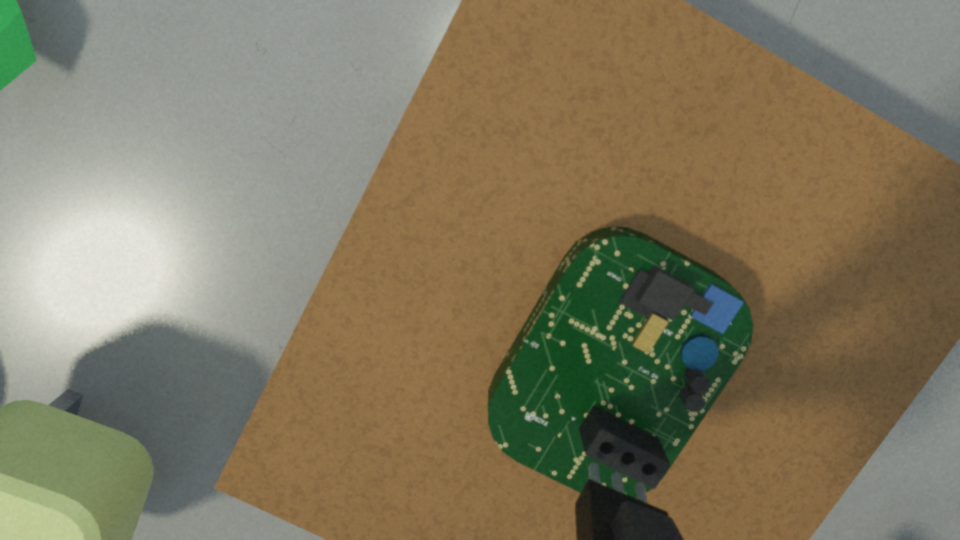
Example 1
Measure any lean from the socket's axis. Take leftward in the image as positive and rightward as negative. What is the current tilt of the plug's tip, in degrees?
-5°
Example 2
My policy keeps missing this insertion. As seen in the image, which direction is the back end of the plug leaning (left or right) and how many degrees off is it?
Left, 5 degrees
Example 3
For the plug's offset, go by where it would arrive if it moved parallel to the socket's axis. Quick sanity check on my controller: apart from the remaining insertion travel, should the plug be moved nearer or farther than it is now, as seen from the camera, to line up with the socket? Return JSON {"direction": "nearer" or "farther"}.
{"direction": "nearer"}
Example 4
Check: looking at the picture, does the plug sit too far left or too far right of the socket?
Too far left
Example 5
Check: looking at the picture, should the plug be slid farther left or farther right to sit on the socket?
Farther right
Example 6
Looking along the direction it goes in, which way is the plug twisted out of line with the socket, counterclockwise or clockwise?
It's twisted 5° counterclockwise out of line.
